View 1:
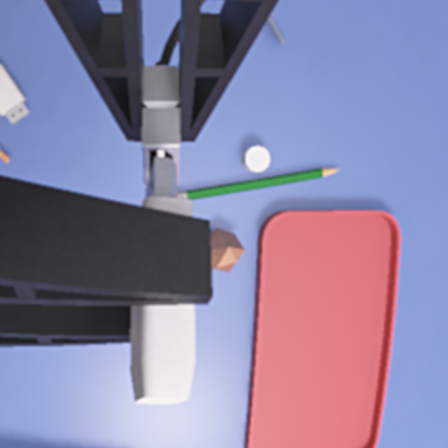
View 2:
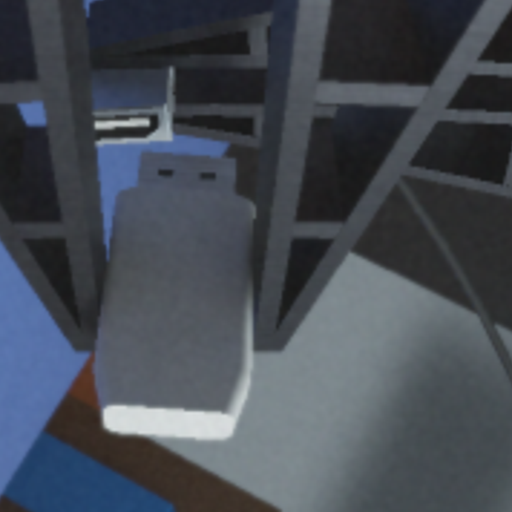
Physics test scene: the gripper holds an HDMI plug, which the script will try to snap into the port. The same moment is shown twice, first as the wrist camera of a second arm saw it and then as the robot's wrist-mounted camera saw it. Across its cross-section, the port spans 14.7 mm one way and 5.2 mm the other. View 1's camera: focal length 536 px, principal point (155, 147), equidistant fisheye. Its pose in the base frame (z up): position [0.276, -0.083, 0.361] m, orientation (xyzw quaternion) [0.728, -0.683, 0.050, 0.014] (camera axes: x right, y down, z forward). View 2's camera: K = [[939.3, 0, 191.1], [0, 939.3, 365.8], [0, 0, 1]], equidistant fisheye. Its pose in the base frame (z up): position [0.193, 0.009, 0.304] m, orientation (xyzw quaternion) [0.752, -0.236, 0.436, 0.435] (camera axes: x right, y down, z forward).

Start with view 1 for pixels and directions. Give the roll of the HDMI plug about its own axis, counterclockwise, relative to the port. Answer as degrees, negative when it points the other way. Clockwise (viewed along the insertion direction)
-9

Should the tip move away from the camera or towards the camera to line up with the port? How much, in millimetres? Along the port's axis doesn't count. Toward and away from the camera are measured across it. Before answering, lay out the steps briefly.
View 1: tip at (161, 174), port at (161, 167)
View 2: tip at (187, 163), port at (113, 127)
Let g be the gap along the axis, d the offset away from view 1's camera, and s the offset to the right in view 1
s ≈ 0.1 mm
In view 1 it looks 1.4 mm out along the axis: 0.86 g + 0.51 d = 1.4
In view 2 it looks 11.5 mm across the axis (right is positive): -0.97 d + 0.23 s = 11.5
Solving: g = 8.6 mm, d = -11.8 mm
Answer: away, 11.8 mm
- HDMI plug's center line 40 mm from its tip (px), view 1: (160, 382)
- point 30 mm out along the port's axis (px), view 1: (160, 297)
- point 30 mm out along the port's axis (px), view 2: (97, 283)
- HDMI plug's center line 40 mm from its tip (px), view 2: (170, 400)
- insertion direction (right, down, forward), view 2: [0.02, -0.86, 0.51]
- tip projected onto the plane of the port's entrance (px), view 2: (188, 123)
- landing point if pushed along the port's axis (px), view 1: (161, 137)

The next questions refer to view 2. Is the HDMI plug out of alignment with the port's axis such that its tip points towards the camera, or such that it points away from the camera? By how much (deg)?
0°

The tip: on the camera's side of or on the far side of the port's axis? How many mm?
camera's side, 2.0 mm
